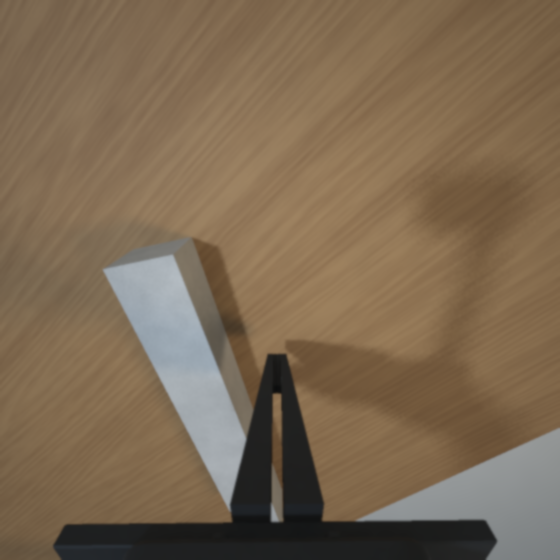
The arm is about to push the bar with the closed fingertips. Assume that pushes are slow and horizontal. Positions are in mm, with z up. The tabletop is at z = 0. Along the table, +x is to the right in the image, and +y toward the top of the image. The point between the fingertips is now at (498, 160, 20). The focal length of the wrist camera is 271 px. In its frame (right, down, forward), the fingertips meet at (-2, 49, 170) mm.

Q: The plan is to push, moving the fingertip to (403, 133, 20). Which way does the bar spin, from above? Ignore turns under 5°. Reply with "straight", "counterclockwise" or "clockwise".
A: counterclockwise

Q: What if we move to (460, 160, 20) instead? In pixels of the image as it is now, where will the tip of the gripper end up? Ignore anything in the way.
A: (215, 357)

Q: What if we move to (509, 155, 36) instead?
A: (296, 381)

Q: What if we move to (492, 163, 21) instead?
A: (267, 354)

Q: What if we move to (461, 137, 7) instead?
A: (225, 370)

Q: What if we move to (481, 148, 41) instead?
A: (248, 398)
